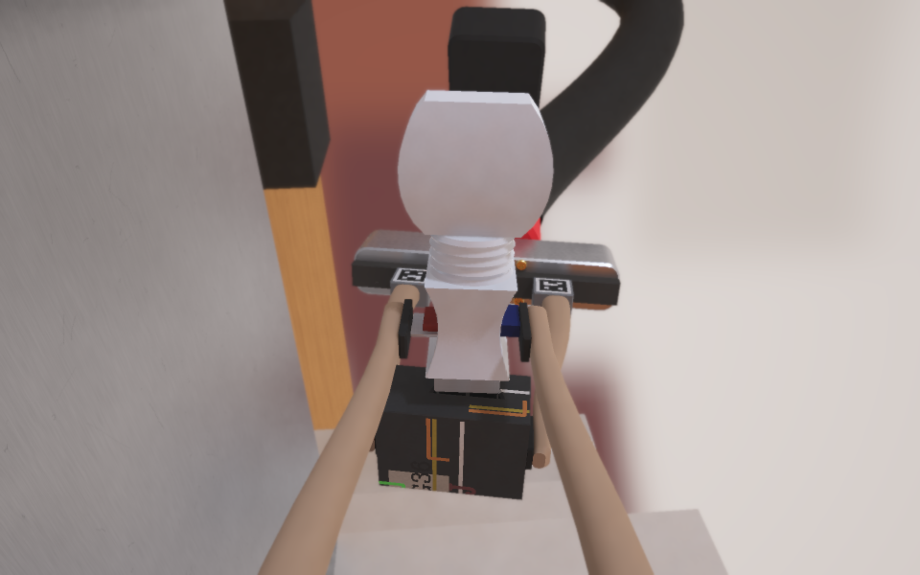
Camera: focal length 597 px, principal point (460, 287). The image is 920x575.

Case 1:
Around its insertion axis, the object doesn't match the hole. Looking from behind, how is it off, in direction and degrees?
Counter-clockwise by 5°
